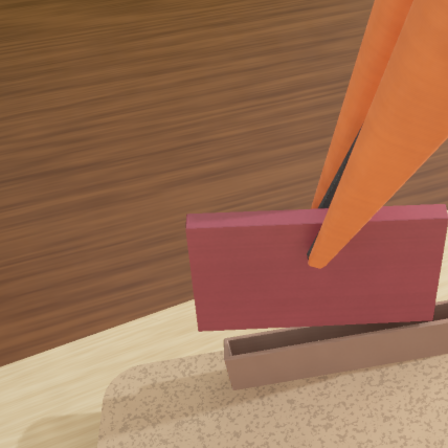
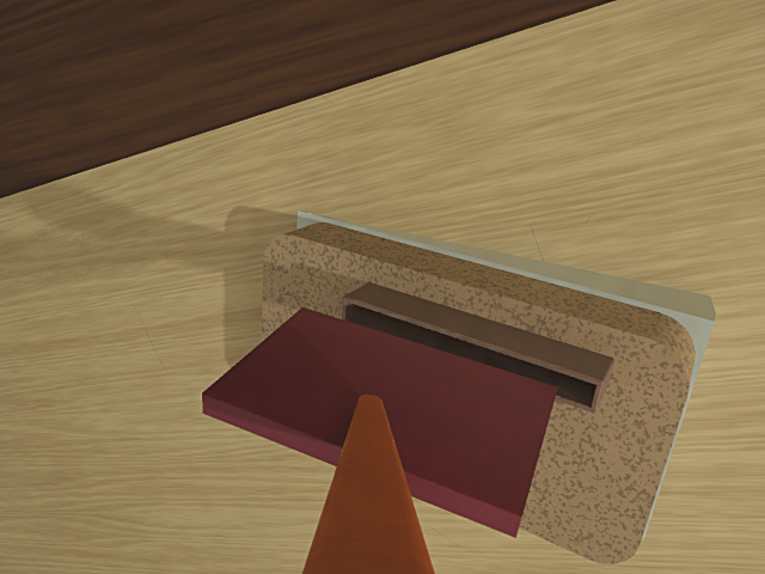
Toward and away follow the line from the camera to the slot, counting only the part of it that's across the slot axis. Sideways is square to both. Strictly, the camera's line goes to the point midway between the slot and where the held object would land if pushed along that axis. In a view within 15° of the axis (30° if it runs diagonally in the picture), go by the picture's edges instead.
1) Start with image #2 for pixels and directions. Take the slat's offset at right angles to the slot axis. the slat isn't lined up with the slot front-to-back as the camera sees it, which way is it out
back, away from the camera

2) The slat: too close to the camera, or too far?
Too far

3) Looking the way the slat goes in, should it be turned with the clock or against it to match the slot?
Against it

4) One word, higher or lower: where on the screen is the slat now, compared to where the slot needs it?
higher

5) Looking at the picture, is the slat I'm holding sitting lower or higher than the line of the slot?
higher

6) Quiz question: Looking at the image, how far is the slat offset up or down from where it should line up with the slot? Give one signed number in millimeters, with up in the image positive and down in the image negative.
+6 mm

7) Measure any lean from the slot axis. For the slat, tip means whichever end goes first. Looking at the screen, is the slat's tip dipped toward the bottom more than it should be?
No

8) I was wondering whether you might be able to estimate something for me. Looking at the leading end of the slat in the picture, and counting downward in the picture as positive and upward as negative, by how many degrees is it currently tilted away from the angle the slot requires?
-9°
